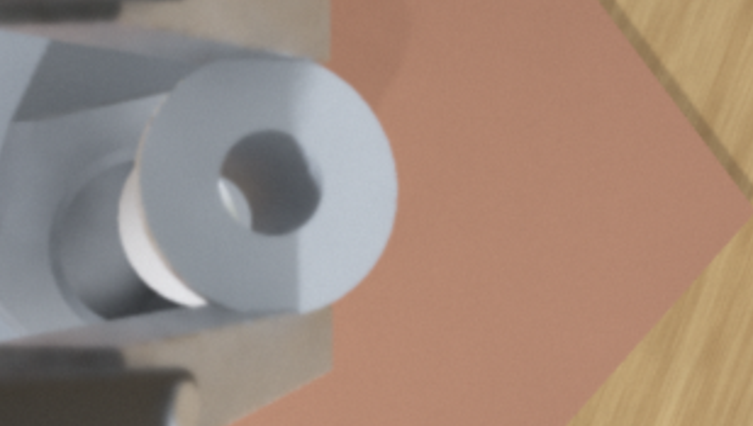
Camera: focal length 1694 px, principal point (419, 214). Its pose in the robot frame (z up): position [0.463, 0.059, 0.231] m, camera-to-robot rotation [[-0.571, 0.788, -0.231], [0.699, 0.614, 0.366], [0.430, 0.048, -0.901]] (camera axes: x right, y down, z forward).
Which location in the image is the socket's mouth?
(147, 244)

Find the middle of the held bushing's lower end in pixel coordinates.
(205, 220)

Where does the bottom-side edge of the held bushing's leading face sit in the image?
(192, 305)

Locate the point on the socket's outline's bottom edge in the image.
(130, 328)

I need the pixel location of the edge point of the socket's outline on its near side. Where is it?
(64, 229)

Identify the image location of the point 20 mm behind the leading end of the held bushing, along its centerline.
(258, 189)

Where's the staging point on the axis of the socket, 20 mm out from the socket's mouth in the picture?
(200, 256)

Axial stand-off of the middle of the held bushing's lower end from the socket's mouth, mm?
20 mm

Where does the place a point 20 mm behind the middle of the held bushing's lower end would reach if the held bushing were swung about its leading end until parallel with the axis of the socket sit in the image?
(271, 230)

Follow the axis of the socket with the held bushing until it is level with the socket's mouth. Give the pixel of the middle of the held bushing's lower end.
(152, 211)

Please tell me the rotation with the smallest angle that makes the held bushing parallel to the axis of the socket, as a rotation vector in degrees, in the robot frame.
[-10, 7, 0]

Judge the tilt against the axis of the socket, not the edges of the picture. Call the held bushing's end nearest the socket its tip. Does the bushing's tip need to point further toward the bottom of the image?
No

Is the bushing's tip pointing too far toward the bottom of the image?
Yes

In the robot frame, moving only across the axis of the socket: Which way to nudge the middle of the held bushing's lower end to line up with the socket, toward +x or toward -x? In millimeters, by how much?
+x, 3 mm

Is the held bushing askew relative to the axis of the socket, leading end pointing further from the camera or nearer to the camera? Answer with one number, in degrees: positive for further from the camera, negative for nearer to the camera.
5

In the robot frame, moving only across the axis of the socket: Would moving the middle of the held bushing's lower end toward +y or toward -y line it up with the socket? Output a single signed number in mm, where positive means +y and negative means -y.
2

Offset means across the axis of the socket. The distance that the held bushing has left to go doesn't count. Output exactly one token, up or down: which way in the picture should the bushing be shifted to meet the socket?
down

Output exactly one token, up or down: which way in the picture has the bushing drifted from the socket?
up
